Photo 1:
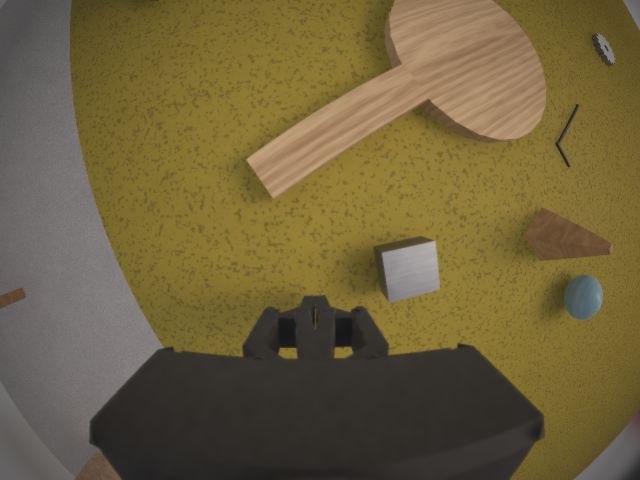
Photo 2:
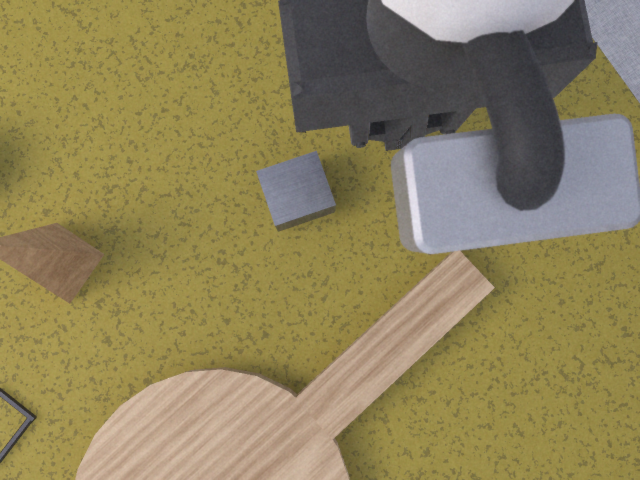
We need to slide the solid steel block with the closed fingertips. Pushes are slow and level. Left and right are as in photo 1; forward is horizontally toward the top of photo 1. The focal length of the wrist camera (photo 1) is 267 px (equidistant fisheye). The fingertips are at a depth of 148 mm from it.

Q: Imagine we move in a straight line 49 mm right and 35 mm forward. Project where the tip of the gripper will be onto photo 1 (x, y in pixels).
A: (403, 247)

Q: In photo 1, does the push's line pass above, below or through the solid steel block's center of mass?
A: Above it

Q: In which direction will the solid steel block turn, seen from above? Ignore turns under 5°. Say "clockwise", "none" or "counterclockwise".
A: clockwise
